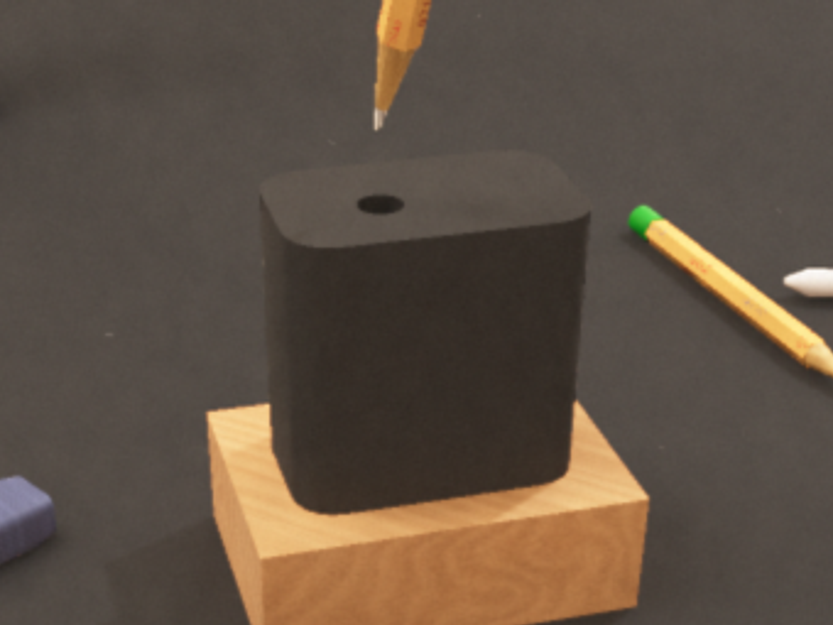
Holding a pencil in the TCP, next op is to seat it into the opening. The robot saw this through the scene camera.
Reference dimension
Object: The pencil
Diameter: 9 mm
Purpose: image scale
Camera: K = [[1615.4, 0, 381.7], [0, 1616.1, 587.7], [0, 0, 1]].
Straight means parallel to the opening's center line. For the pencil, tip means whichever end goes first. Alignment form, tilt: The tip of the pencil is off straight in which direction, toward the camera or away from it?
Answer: The tip is off straight by 9° away from the camera.
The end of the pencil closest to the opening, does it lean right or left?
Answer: It leans left.
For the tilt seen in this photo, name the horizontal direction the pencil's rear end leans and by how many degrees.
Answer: Right, 12°
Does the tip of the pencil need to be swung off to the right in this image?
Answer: Yes.
